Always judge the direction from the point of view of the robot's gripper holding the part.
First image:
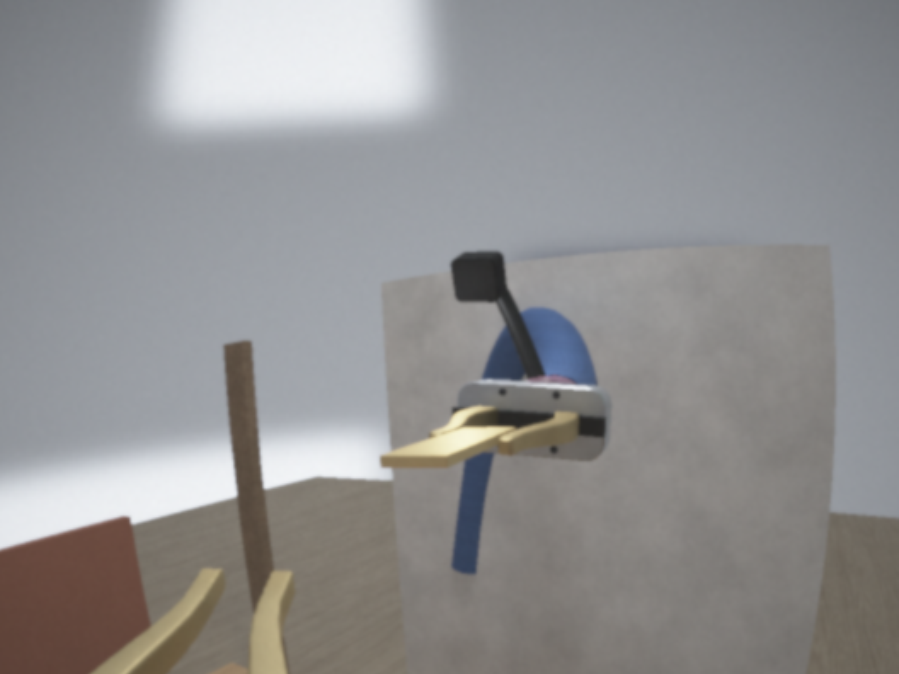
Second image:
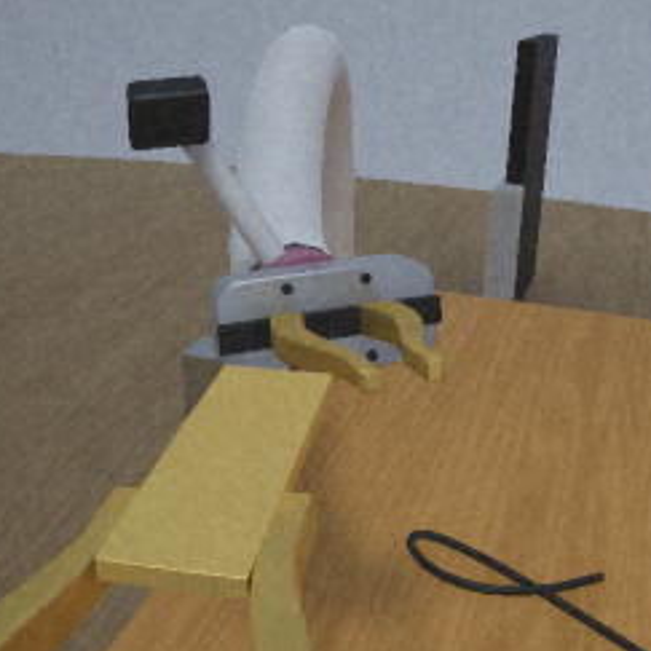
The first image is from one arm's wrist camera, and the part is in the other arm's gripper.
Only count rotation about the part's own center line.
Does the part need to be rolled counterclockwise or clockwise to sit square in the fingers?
counterclockwise
